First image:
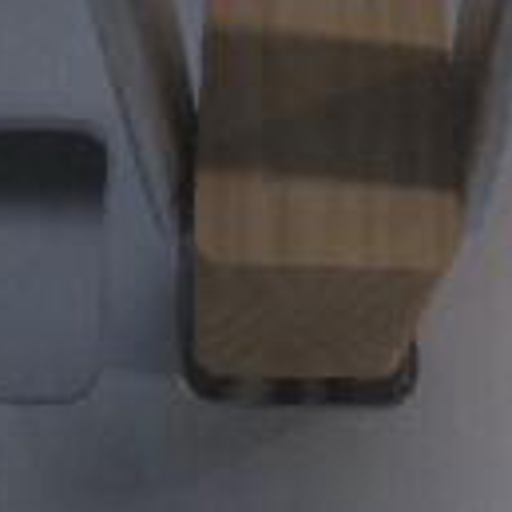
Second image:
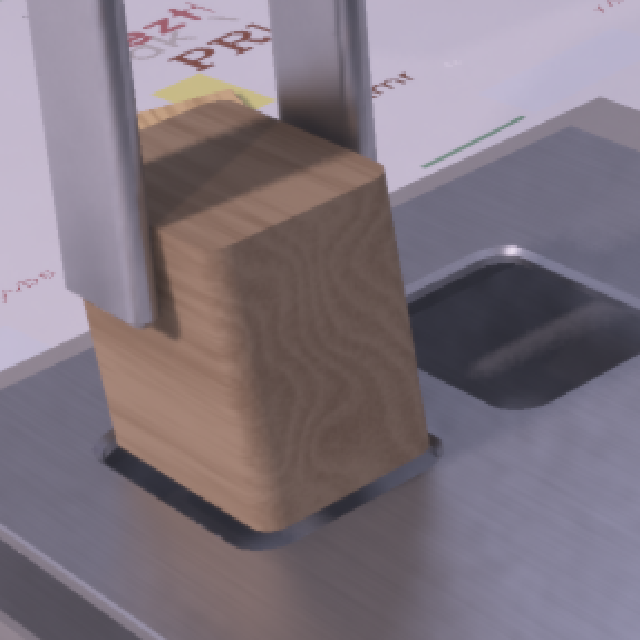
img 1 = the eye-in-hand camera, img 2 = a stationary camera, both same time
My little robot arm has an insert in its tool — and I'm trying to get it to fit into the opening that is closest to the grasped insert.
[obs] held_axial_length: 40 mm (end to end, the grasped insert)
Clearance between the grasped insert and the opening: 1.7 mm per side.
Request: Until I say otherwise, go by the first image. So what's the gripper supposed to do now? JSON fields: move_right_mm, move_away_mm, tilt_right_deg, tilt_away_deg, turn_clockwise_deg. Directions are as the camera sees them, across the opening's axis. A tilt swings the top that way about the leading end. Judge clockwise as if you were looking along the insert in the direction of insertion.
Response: {"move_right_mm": 0.4, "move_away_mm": -1.4, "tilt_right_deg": 0, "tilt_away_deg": 0, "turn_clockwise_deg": 0}
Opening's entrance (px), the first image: [297, 260]
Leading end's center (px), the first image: [297, 246]
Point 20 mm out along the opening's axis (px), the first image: [309, 200]
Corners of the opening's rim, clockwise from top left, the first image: [189, 126], [402, 134], [412, 404], [181, 400]
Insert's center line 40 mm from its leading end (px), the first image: [326, 107]
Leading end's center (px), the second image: [271, 441]
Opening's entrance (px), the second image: [266, 448]
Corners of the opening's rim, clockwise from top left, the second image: [86, 446], [272, 354], [452, 450], [259, 555]
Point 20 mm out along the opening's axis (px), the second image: [240, 319]
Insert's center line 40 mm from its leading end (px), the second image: [216, 172]
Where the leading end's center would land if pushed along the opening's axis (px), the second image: [273, 451]
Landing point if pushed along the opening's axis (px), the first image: [296, 250]
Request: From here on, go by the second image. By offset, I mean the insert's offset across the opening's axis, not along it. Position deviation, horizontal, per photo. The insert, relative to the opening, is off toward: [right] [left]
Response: Right
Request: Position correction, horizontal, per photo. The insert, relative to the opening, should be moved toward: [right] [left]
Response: Left
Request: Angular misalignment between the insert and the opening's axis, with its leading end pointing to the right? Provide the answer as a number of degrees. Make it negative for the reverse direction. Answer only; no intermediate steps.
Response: 0
